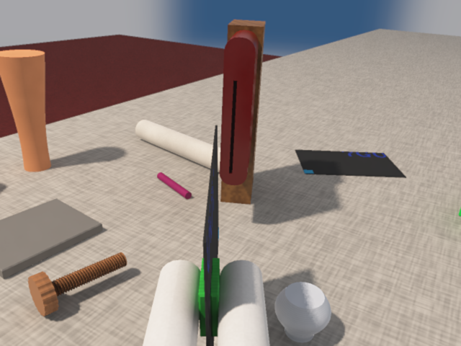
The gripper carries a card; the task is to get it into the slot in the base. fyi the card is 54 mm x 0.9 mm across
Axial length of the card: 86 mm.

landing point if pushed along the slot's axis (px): (230,138)
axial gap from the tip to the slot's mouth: 6.00 cm
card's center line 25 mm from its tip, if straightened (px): (208,211)
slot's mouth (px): (232,129)
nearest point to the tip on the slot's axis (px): (219,173)

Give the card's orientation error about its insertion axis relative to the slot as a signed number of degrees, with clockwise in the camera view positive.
-3°

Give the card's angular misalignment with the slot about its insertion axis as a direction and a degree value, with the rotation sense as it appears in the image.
anticlockwise 3 deg
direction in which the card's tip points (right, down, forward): [0.00, -0.41, 0.91]
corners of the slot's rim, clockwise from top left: (233,81), (237,81), (232,173), (228,173)
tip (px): (217,183)

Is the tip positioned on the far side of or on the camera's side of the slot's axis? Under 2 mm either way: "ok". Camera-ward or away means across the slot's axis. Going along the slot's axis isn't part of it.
far side

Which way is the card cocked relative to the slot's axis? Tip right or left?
left

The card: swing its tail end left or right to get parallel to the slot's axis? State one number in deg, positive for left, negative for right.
6
